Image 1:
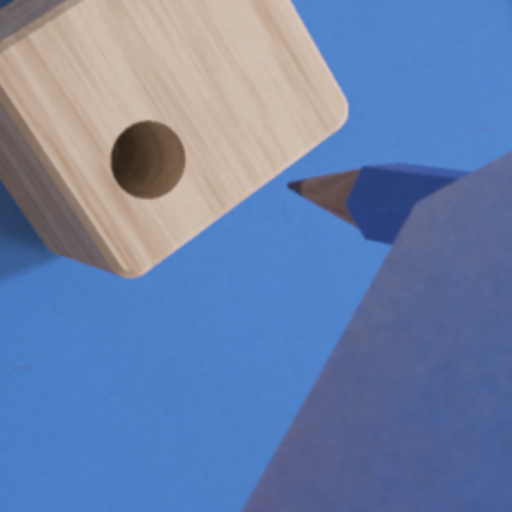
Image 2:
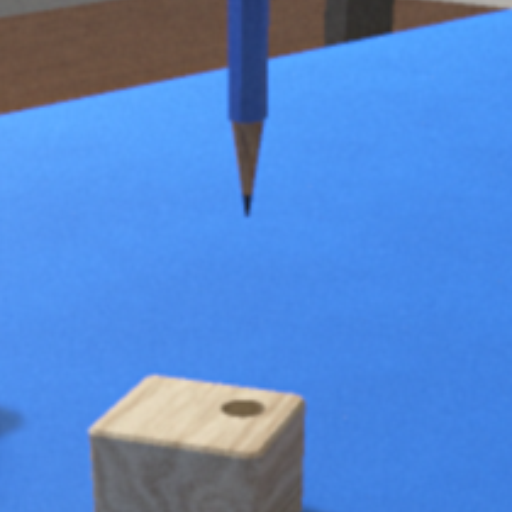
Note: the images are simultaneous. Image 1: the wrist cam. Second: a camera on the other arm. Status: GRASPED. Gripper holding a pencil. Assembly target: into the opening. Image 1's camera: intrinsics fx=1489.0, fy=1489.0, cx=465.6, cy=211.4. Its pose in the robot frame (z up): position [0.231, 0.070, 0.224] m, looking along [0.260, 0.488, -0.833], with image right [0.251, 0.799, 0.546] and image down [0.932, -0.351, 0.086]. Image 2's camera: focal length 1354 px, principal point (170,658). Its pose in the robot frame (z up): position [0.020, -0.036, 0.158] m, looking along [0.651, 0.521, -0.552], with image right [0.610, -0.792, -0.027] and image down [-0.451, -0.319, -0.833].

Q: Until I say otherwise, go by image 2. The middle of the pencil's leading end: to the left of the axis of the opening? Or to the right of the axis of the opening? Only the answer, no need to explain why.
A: right

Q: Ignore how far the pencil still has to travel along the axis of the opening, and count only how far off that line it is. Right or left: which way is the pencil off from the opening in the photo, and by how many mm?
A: Right, 1 mm

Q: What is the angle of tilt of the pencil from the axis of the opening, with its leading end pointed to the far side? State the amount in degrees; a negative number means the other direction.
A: 0
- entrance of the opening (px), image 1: (148,160)
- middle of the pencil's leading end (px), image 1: (290,185)
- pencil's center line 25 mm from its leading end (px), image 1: (406,204)
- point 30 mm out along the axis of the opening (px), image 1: (240,174)
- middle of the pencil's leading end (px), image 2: (247,216)
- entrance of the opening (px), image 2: (243,408)
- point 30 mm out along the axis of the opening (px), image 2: (243,283)
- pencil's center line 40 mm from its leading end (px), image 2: (248,16)
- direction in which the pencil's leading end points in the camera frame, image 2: [0.03, 0.84, 0.55]
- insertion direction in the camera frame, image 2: [0.03, 0.83, 0.55]
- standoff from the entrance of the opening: 45 mm
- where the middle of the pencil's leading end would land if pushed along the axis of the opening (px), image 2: (246,409)
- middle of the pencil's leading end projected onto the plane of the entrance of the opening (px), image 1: (142,162)

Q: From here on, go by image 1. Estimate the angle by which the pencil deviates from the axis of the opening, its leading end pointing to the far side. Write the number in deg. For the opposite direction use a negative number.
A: 0
